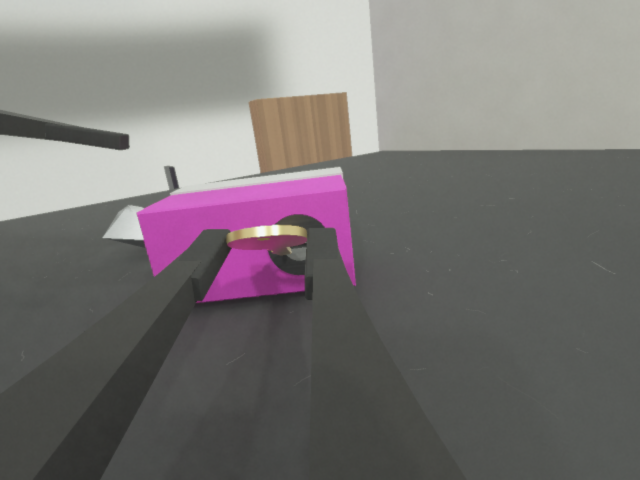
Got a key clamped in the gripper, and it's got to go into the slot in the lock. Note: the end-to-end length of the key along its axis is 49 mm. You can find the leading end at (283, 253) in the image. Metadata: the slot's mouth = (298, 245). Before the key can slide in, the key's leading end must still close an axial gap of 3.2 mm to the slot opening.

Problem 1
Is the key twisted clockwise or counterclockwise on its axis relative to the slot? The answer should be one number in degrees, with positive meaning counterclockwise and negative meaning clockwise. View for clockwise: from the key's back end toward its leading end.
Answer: -1
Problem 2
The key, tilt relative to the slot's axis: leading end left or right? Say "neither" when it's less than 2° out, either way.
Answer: right
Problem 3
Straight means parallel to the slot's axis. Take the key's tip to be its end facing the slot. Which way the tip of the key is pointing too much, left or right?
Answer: It points too much to the right.
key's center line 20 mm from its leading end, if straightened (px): (278, 271)
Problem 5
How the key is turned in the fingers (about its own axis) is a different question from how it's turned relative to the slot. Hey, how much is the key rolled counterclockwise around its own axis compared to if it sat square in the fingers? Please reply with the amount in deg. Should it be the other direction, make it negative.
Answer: 5
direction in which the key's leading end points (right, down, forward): [0.04, 0.17, 0.99]
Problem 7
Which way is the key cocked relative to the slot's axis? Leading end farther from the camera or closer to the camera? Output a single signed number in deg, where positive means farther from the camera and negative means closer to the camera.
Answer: 26
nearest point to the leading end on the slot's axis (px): (298, 248)
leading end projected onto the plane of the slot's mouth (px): (283, 250)
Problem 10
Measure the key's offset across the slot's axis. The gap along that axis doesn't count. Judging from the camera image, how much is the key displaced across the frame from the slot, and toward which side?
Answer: 6 mm toward the left
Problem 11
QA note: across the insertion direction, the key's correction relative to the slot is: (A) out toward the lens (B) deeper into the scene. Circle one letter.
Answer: A
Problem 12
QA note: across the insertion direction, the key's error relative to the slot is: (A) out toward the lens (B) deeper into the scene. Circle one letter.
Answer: B
